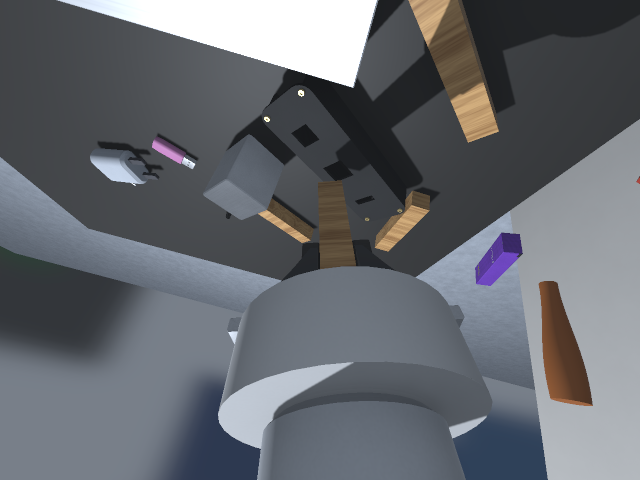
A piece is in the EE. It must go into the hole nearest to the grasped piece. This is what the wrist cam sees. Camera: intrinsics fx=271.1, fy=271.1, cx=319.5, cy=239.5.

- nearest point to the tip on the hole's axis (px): (332, 194)
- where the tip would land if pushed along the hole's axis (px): (336, 169)
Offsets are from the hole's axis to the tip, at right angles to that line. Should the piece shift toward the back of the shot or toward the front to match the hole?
Toward the back
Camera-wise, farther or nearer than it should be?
Nearer
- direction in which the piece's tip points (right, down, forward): [-0.02, -0.64, 0.77]
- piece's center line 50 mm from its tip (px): (334, 234)
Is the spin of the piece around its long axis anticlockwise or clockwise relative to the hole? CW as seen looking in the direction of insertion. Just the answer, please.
clockwise
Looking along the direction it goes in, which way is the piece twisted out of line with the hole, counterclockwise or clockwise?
It's twisted 35° clockwise out of line.
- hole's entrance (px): (338, 171)
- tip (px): (330, 191)
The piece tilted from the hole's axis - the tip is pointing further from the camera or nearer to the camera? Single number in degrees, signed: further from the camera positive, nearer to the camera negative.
23
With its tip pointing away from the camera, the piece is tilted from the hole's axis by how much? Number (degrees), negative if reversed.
23
